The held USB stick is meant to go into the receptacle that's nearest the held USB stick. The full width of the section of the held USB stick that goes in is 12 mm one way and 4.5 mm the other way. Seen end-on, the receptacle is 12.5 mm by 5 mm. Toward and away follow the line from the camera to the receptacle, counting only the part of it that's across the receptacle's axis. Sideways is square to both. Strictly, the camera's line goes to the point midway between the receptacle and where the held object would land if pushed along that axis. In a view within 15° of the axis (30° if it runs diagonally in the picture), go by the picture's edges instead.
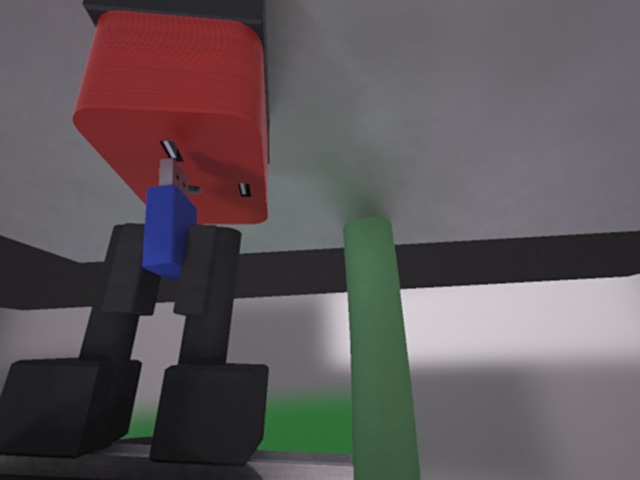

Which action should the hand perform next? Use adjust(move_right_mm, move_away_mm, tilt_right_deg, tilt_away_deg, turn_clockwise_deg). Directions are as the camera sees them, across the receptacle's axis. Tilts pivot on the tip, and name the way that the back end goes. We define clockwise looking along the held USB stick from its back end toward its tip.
adjust(-1.4, 1.6, -4, 3, 9)
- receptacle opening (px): (172, 151)
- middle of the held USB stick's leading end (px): (174, 168)
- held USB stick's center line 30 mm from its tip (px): (172, 248)
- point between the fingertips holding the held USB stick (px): (178, 230)
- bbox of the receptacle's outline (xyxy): [158, 140, 184, 161]
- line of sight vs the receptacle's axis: 56.8°
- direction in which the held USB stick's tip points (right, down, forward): [-0.14, -0.93, 0.34]
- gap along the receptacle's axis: 7.5 mm
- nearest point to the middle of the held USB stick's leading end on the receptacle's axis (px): (170, 169)
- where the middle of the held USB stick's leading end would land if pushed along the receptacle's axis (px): (177, 150)
